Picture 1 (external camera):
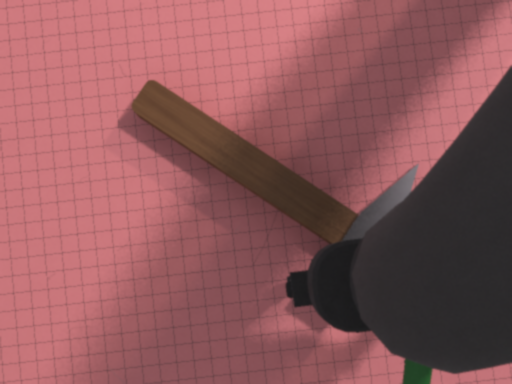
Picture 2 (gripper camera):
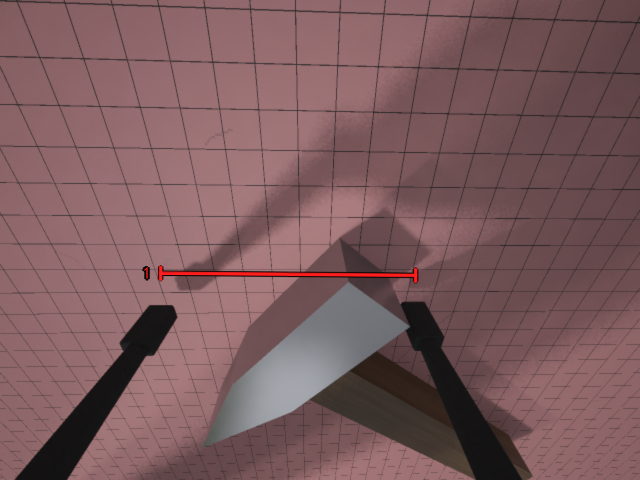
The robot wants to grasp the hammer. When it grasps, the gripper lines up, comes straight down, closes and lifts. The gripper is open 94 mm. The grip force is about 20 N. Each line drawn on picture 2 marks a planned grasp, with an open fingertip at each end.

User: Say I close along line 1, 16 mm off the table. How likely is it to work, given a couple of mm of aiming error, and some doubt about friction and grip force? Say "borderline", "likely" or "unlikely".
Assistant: unlikely
